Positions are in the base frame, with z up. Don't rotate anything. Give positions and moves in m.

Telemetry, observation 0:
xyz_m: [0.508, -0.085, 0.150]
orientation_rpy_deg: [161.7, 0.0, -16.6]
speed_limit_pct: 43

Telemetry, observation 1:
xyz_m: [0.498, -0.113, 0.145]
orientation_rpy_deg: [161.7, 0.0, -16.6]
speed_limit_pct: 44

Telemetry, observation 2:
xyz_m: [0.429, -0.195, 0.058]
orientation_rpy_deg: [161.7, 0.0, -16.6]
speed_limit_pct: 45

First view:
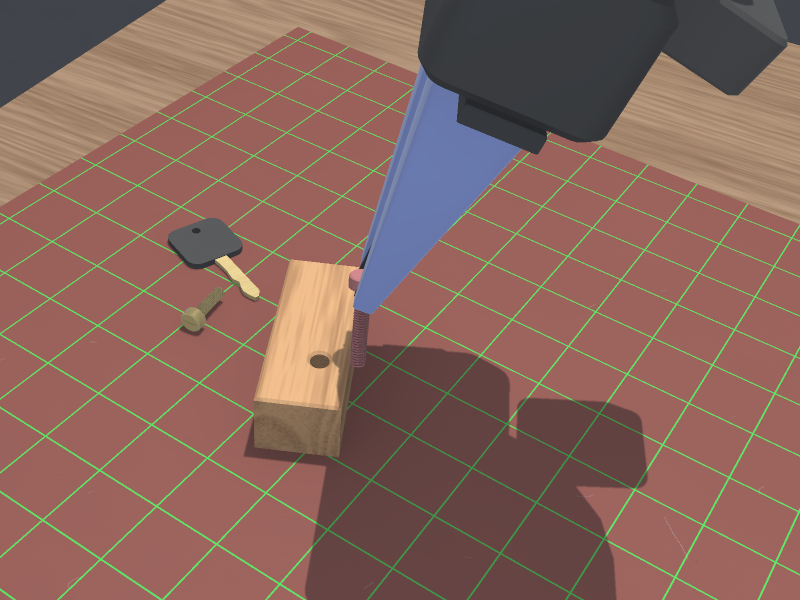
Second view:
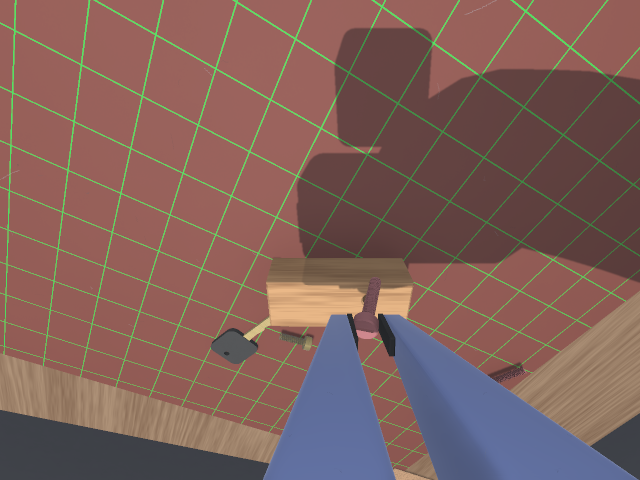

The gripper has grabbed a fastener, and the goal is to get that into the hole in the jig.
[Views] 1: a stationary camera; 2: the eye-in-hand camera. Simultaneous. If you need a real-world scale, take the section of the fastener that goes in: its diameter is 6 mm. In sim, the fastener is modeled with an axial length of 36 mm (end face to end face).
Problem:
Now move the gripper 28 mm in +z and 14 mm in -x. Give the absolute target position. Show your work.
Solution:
Now at [0.429, -0.195, 0.058]
Move by [-0.014, 0.000, 0.028]
x: 0.429 - 0.014 = 0.415
y: -0.195 + 0.000 = -0.195
z: 0.058 + 0.028 = 0.086
Answer: [0.415, -0.195, 0.086]
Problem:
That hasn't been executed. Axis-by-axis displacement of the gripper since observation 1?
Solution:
[-0.069, -0.082, -0.087]
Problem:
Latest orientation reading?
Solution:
[161.7, 0.0, -16.6]
